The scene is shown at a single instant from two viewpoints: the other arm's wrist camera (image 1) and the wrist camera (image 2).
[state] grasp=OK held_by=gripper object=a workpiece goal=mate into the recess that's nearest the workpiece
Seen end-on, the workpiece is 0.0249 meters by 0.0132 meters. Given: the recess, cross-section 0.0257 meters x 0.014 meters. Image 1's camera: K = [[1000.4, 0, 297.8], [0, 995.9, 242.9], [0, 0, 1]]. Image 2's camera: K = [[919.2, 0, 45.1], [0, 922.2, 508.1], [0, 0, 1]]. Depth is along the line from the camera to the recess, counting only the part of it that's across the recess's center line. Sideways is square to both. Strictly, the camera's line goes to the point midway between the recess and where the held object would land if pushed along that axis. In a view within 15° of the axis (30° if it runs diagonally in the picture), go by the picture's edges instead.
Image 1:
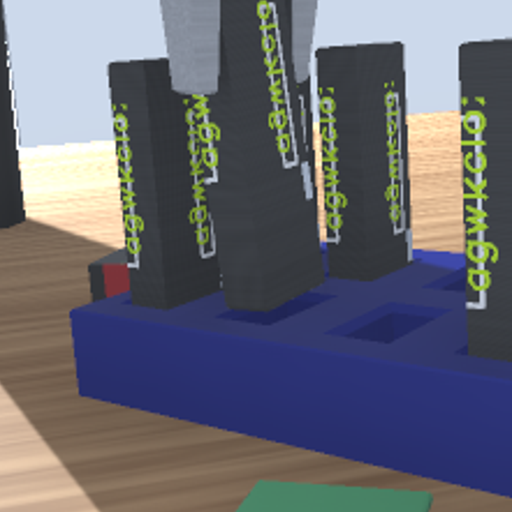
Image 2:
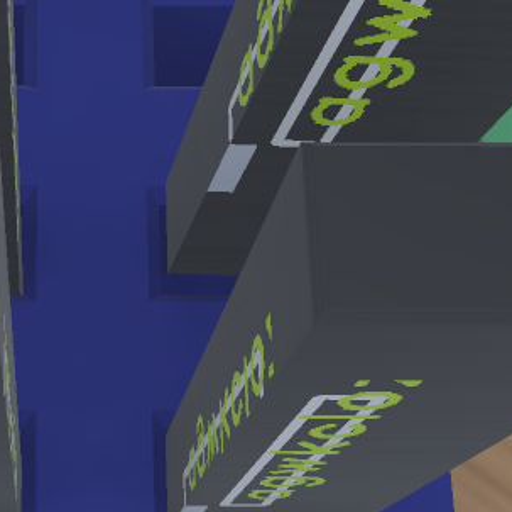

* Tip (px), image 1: x=277, y=296
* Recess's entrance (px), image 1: x=276, y=306
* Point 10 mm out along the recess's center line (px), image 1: x=274, y=268
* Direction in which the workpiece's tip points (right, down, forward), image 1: [0.15, 0.97, 0.21]
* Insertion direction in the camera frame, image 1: [0.07, 0.98, 0.20]
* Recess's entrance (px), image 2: x=252, y=243
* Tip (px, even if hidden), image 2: x=254, y=233
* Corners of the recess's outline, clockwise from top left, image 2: x=160, y=197, x=339, y=198, x=346, y=289, x=162, y=288
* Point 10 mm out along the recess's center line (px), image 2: x=269, y=205
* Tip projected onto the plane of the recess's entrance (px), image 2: x=250, y=242
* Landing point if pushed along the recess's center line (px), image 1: x=277, y=305
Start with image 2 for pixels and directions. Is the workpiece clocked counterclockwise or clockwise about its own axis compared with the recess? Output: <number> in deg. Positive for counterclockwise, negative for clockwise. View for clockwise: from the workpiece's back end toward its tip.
0
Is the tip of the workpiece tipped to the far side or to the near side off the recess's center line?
Far side
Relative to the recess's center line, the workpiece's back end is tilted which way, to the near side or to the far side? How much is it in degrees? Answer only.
Near side, 2°
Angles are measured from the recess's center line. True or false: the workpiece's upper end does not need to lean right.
true
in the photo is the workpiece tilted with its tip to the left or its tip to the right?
left
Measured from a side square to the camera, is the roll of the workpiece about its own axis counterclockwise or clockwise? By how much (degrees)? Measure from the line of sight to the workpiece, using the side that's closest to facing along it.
Counterclockwise, 32°
